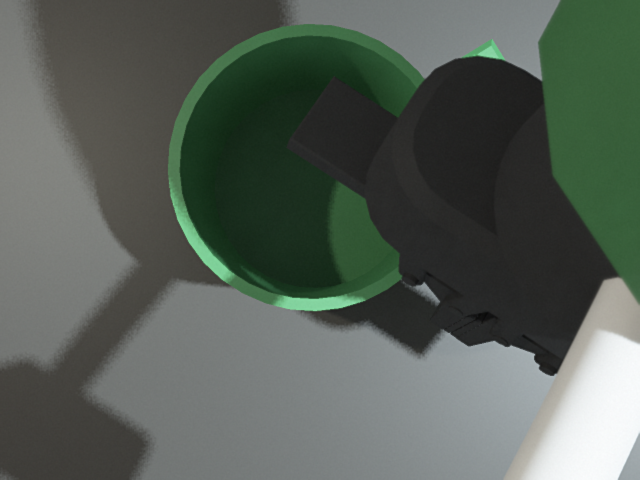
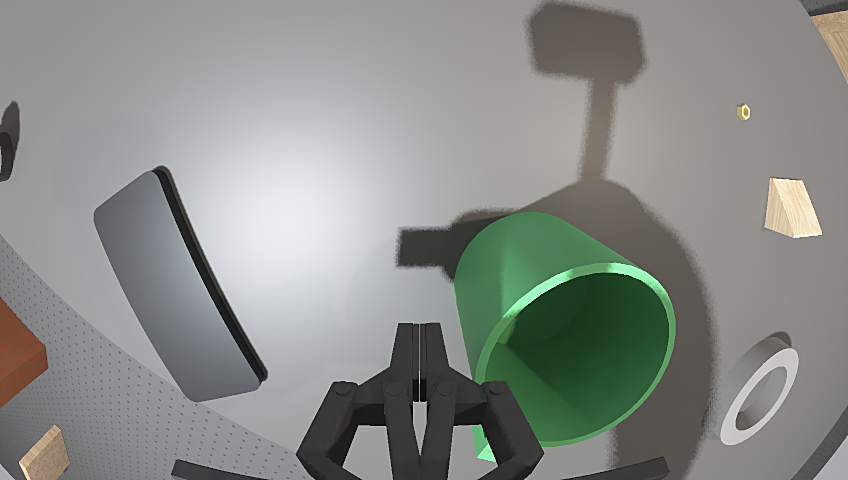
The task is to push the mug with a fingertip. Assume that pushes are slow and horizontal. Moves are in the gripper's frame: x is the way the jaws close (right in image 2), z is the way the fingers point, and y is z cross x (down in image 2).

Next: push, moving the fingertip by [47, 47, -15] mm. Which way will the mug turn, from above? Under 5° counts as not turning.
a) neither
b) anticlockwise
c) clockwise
b
